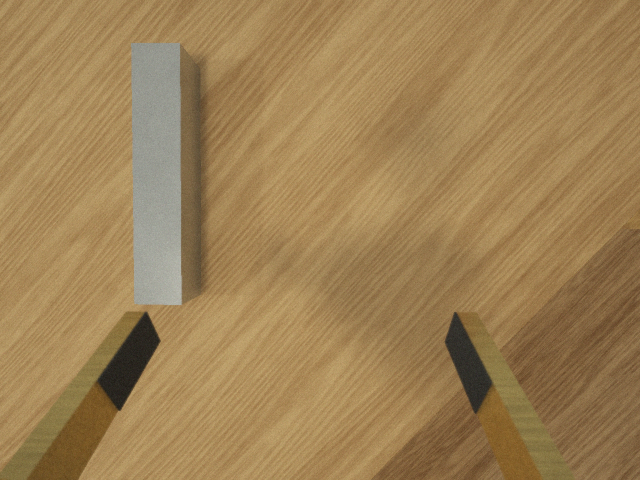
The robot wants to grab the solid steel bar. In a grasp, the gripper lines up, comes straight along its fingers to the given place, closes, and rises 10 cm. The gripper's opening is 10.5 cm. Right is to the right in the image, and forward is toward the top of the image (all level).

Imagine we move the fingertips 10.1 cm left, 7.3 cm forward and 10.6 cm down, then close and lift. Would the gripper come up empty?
No.

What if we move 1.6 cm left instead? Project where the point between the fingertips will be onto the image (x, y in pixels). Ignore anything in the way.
[255, 326]

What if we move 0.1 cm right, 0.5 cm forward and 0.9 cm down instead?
[304, 306]
